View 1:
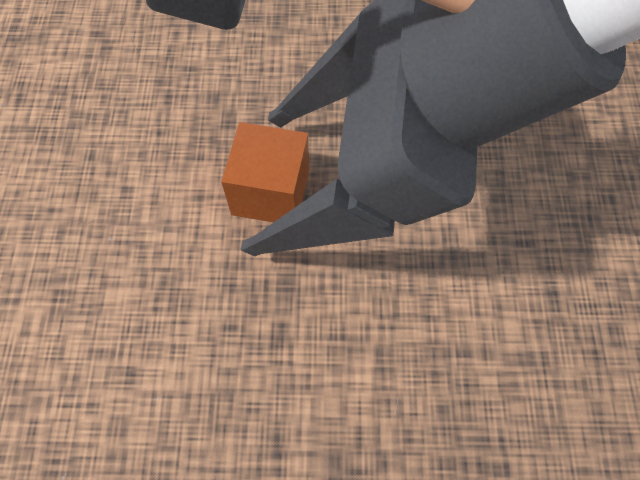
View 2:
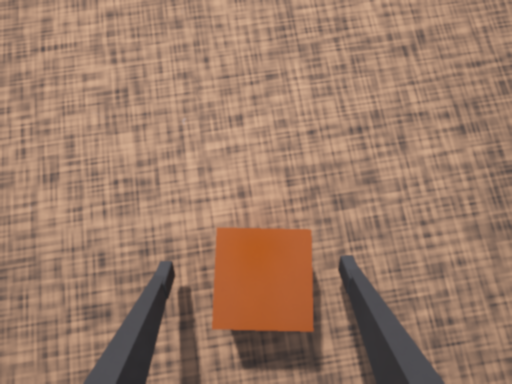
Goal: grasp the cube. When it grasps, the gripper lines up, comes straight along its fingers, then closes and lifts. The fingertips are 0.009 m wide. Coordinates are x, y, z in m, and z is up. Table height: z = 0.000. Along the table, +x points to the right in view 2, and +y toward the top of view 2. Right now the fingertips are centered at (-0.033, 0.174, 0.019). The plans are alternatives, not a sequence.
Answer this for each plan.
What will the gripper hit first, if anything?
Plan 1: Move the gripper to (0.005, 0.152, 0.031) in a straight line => The cube
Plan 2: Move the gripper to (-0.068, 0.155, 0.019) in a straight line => The cube
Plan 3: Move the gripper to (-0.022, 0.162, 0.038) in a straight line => Nothing
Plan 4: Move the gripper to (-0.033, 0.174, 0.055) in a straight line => Nothing
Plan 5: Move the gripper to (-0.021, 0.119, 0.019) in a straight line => Nothing
